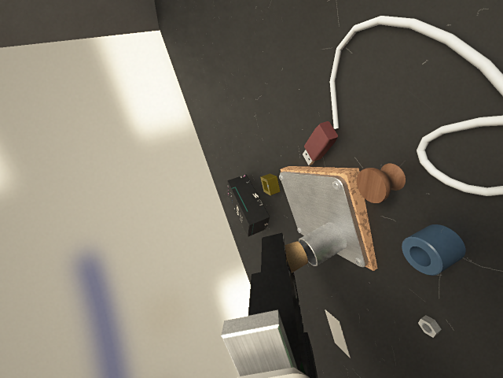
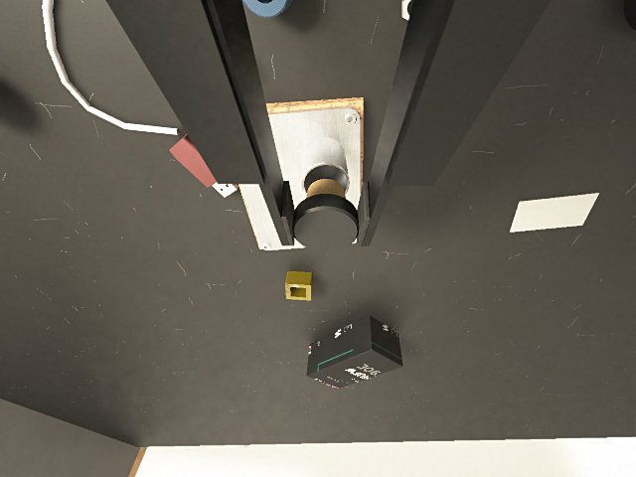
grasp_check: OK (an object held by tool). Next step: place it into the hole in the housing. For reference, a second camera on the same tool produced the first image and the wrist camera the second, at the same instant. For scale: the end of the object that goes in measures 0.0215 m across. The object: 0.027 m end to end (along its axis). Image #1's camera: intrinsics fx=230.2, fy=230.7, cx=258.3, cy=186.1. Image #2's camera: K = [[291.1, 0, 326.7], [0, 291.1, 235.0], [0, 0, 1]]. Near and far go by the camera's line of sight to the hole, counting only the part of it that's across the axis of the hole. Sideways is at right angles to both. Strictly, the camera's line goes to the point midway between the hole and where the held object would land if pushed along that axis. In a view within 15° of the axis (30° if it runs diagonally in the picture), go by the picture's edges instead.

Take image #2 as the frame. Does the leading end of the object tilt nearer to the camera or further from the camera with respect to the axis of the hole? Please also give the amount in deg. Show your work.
If it were straight, the object would be seen about 34° from end-on
It's seen about 40° from end-on
Its rear end leans 40 - 34 = 6° further from the camera, so its leading end points nearer to the camera
Answer: 6° nearer
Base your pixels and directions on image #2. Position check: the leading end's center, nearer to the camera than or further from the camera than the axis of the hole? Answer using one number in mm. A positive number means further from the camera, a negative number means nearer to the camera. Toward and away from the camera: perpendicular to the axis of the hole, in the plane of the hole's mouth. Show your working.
Image #2: leading end at (326, 193), hole at (325, 184)
Image #1: leading end at (301, 252), hole at (307, 252)
Let g be the gap along the axis, d the offset away from image #2's camera, and s the offset to the right in image #2
s ≈ -0.1 mm
In image #2 it looks 4.6 mm out along the axis: 0.53 g + 0.85 d = 4.6
In image #1 it looks 3.7 mm out along the axis: 0.94 g + 0.27 d + 0.2 s = 3.7
Solving: g = 2.9 mm, d = 3.6 mm
Answer: 3.6
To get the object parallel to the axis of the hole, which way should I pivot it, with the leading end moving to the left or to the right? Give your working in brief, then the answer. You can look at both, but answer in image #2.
Leading end at (326, 193)
20 mm back along its center line: (325, 222)
If it were straight, that would be at (327, 218)
The difference has a component of 1.9 px to the left
At about 2.18 px/mm, that's 1.9 / 2.18 = 0.9 mm
Its rear end leans asin(0.9 / 20) = 3° that way, so its leading end points to the right
Answer: Left
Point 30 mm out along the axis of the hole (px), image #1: (275, 271)
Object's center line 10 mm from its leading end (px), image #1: (290, 257)
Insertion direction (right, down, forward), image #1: [0.87, -0.40, 0.29]
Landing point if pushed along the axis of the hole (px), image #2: (325, 190)
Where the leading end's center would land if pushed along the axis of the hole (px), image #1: (304, 250)
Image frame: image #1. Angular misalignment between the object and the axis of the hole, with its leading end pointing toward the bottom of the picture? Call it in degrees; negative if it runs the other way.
6
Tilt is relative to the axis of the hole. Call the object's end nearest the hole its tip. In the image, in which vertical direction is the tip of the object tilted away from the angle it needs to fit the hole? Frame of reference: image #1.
Down
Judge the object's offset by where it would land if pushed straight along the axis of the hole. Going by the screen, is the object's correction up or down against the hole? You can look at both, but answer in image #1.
The correction is down on the screen.
